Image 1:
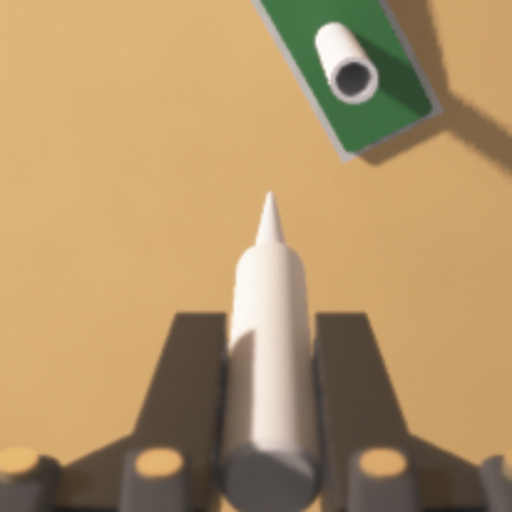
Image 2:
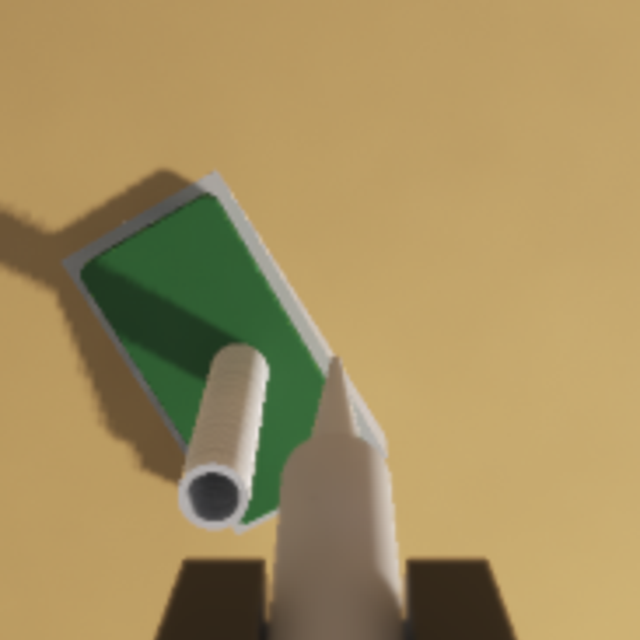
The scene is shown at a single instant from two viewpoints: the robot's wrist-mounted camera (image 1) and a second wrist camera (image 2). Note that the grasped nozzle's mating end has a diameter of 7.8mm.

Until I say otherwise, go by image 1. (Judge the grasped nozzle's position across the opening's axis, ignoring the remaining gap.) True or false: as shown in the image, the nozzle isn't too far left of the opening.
False
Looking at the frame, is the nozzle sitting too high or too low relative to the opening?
Too low
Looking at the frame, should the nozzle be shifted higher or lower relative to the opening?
Higher
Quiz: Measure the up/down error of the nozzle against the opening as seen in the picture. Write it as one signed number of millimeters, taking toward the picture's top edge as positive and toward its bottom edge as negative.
-25.7 mm
